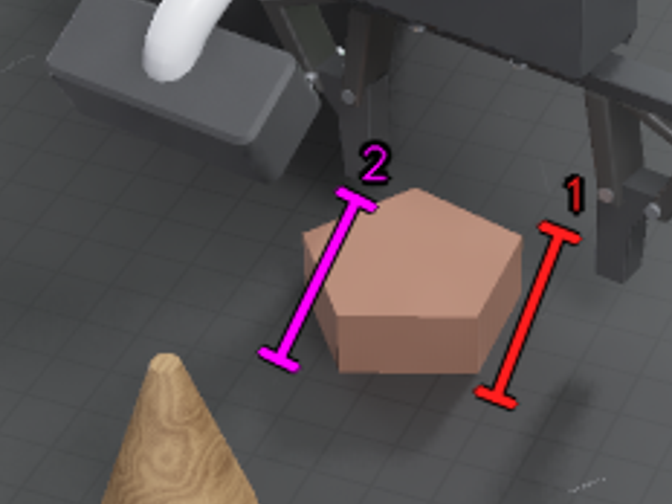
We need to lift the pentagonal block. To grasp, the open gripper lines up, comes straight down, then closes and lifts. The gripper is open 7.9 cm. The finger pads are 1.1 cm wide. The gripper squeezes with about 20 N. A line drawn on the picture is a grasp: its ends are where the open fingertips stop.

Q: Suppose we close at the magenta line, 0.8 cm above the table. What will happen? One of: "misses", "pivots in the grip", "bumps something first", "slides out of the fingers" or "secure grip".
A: slides out of the fingers
